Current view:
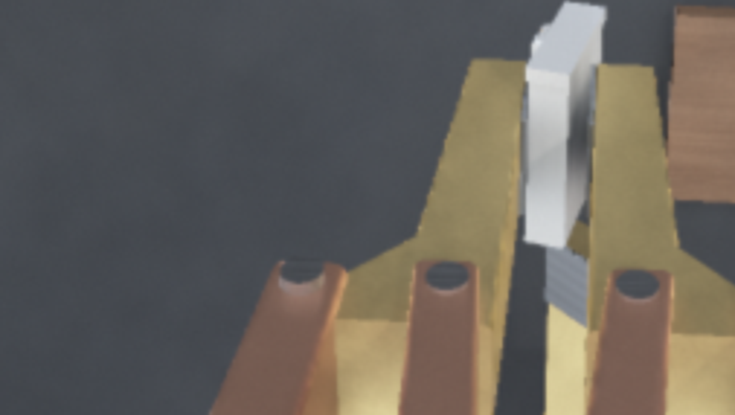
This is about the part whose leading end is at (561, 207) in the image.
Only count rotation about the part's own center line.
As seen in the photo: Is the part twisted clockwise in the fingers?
yes
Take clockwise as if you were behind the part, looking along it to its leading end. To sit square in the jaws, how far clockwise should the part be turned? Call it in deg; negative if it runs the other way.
-13
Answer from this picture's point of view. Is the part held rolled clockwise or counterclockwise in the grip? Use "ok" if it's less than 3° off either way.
clockwise
